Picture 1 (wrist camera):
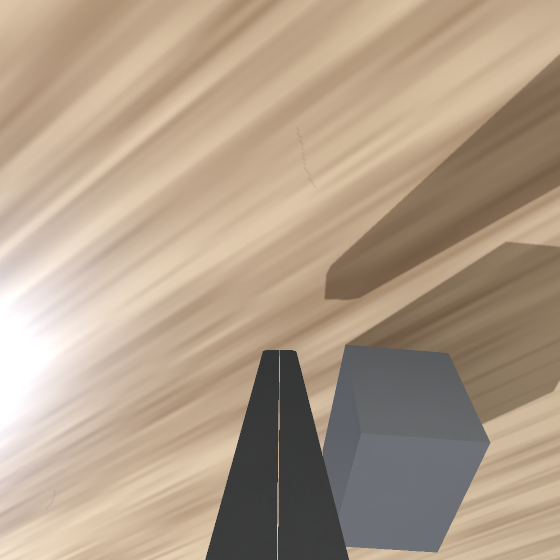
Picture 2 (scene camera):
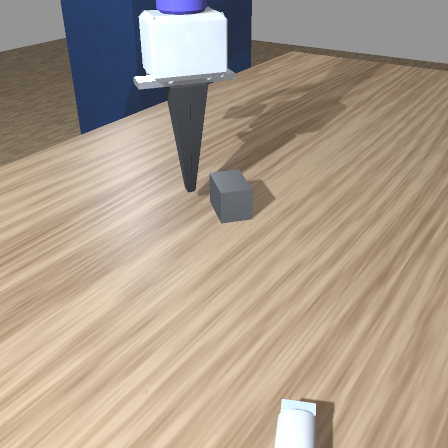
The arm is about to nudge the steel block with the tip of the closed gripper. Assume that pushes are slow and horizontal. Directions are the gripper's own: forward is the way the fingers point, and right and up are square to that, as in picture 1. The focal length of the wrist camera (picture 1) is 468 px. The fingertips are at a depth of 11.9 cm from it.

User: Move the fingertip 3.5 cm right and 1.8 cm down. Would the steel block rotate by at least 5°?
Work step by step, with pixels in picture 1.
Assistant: The push goes from (279, 361) to (405, 413).
In picture 1, it goes mostly right.
The center of mass is at (390, 447). Projected to the push's height, it's at (389, 441).
The push's line passes above the center of mass.
Pushing right, above the center of mass, turns it clockwise.
Answer: Yes.
